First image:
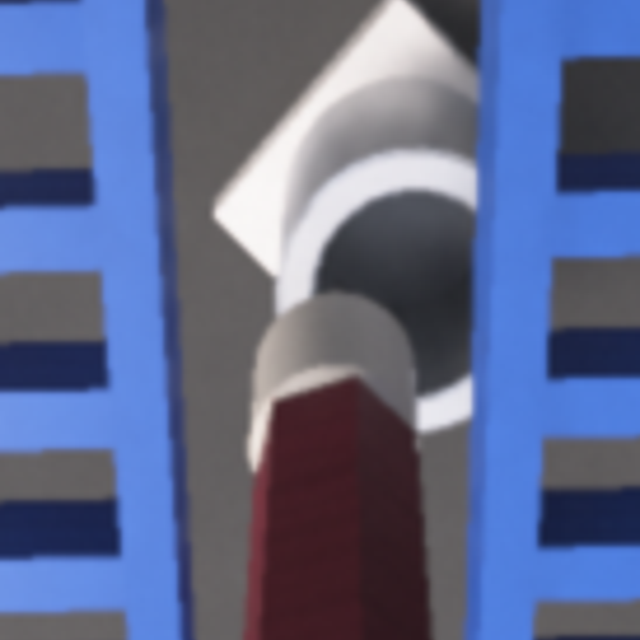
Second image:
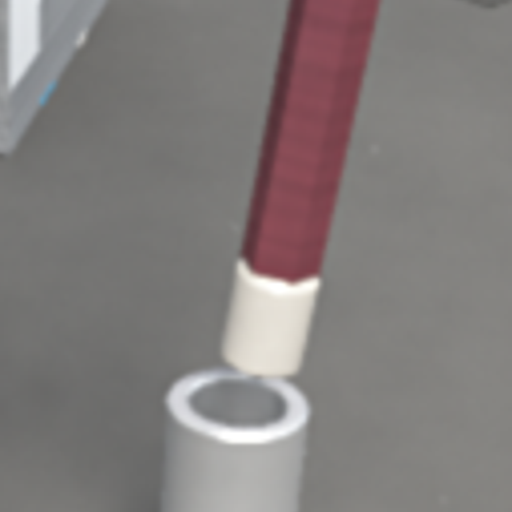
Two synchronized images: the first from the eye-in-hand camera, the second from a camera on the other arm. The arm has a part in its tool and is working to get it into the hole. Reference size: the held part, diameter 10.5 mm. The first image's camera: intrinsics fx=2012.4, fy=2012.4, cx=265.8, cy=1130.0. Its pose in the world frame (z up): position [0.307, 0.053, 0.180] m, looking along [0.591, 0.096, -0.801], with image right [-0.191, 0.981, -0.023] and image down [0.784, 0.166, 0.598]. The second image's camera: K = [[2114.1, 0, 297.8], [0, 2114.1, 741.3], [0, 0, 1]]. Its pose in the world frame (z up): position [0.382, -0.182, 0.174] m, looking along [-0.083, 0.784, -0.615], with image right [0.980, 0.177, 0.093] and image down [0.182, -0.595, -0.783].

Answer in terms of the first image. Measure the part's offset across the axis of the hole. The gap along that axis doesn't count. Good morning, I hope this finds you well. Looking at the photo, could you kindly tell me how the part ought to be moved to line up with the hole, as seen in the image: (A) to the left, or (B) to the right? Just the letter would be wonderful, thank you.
B
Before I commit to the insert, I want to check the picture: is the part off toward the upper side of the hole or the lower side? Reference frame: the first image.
It's off toward the lower side in the picture.
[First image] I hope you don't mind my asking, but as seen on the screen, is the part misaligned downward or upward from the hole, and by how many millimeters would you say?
Downward, 2 mm
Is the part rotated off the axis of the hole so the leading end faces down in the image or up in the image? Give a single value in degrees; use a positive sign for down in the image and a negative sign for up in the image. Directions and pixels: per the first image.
-6
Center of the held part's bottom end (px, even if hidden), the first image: [334, 367]
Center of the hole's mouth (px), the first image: [412, 298]
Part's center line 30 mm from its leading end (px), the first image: [335, 581]
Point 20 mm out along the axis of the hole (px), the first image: [423, 385]
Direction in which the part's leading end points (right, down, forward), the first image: [0.02, -0.68, 0.74]
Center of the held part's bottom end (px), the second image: [259, 363]
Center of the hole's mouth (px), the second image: [238, 401]
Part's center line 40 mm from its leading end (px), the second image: [321, 66]
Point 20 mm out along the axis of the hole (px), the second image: [250, 264]
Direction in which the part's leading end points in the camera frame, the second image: [-0.19, 0.77, 0.61]
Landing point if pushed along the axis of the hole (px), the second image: [254, 422]
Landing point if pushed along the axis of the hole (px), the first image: [334, 330]
